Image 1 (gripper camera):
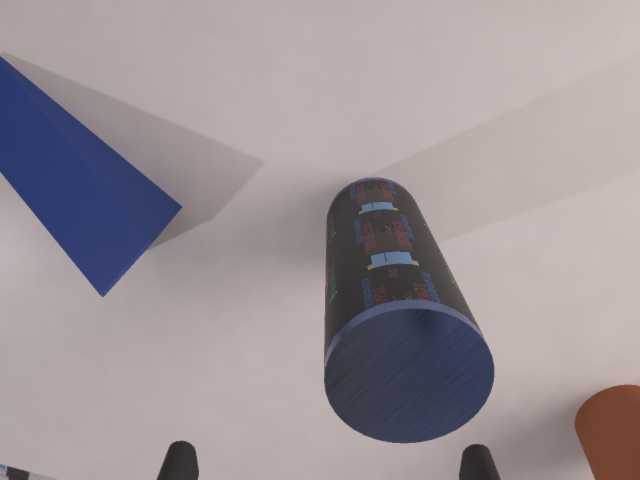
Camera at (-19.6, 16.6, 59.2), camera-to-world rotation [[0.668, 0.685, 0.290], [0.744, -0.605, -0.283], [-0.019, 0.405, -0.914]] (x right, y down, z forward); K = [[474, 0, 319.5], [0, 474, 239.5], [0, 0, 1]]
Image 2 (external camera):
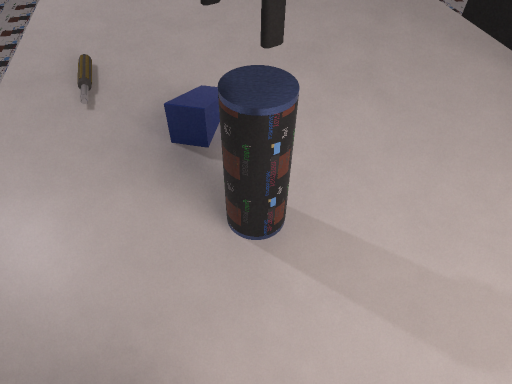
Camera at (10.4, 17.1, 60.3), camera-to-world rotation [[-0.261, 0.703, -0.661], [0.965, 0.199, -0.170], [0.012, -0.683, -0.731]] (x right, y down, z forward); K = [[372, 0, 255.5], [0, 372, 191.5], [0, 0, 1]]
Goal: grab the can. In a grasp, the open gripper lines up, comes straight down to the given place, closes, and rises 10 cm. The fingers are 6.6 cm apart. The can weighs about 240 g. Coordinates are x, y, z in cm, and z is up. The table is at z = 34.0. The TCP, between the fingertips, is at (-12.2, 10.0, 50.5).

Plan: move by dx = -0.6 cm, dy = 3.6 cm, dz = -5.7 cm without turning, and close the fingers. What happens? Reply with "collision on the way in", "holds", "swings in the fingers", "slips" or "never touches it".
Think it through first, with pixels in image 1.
Open fingertips: (300, 259) and (496, 260)
Their height above the table: 10.8 cm
Way in: clear.
The fingers overlap it by 2.6 cm from their tips.
They meet a corner or a slope.
That's too steep for friction to hold.
Answer: slips
